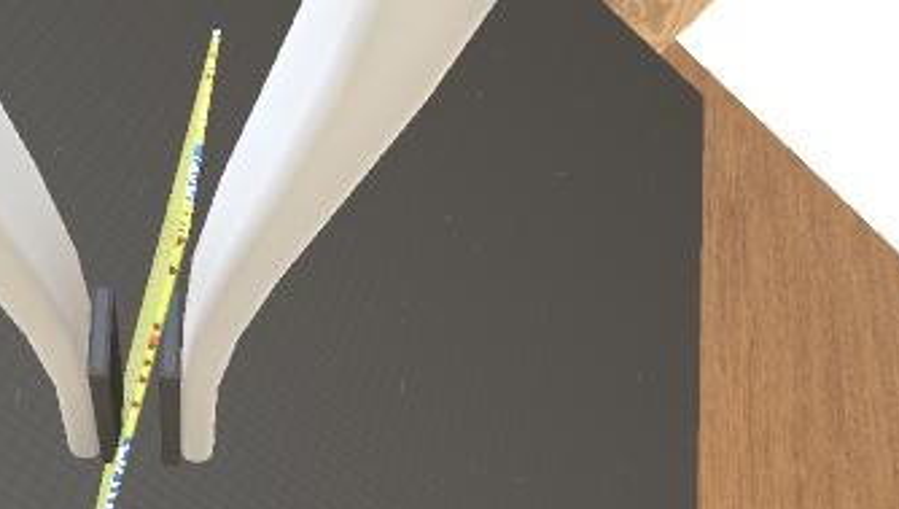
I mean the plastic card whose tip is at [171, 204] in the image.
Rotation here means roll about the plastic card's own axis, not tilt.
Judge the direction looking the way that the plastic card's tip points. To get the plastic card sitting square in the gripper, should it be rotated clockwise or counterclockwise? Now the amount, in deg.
counterclockwise, 14.0°

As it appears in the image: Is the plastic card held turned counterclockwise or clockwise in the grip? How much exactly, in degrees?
clockwise, 14.0°

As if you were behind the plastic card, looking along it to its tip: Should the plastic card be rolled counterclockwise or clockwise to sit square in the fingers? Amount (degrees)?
counterclockwise, 14.0°
